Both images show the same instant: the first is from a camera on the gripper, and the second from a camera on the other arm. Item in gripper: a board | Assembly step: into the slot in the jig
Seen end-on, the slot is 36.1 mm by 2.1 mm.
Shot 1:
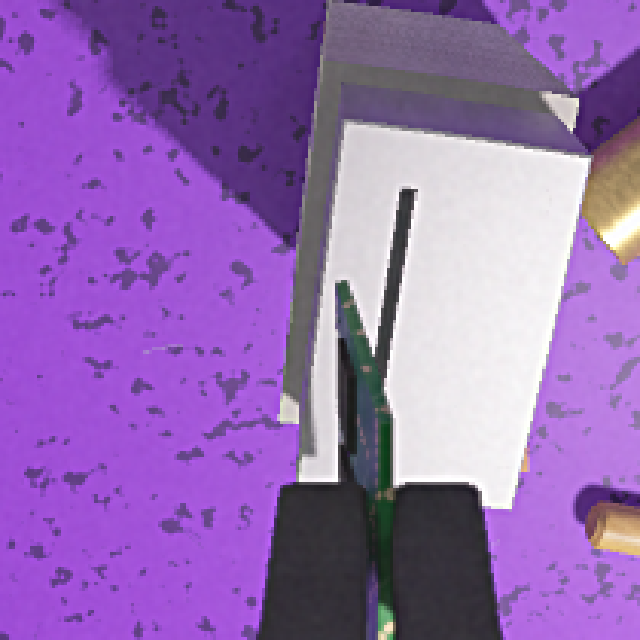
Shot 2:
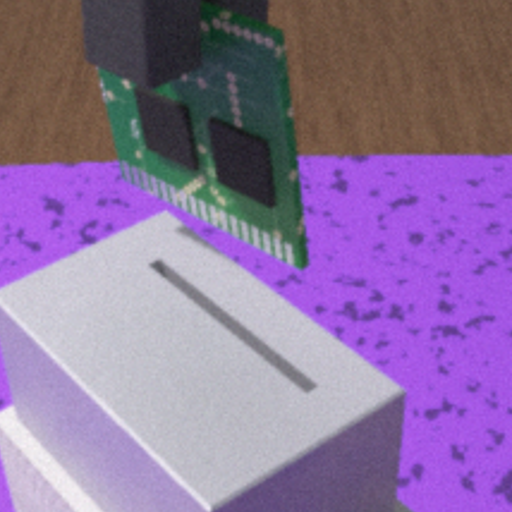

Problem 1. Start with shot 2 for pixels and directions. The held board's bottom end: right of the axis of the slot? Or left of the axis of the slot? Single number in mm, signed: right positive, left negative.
-2

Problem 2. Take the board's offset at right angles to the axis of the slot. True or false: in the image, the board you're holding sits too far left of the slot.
True

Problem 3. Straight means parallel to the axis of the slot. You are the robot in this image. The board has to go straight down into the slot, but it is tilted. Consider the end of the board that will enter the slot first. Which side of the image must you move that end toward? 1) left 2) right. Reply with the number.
1

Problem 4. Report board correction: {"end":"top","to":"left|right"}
{"end":"top","to":"right"}

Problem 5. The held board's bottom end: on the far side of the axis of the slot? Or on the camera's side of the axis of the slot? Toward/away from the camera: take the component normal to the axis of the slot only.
Far side

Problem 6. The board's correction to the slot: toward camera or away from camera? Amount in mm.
Toward camera, 11 mm.

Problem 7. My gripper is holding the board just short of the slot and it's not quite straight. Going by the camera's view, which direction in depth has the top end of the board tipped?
Toward the camera

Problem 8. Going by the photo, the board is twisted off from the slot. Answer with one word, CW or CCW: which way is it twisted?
CCW

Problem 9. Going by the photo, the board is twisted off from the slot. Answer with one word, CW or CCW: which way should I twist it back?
CW
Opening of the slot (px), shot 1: (388, 316)
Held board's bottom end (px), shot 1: (343, 408)
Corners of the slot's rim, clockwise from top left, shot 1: (400, 186), (417, 189), (376, 435), (361, 433)
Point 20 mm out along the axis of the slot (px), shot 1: (395, 380)
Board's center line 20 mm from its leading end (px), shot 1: (364, 490)
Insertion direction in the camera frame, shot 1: [-0.04, -0.53, 0.85]
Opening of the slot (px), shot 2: (227, 321)
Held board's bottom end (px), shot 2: (210, 220)
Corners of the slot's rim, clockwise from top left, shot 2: (147, 264), (159, 258), (318, 386), (306, 393)
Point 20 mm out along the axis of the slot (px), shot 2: (221, 202)
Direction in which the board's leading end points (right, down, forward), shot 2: [0.12, 0.70, 0.70]
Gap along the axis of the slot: 10 mm
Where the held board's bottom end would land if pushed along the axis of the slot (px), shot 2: (213, 275)
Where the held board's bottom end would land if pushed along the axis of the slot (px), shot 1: (342, 376)
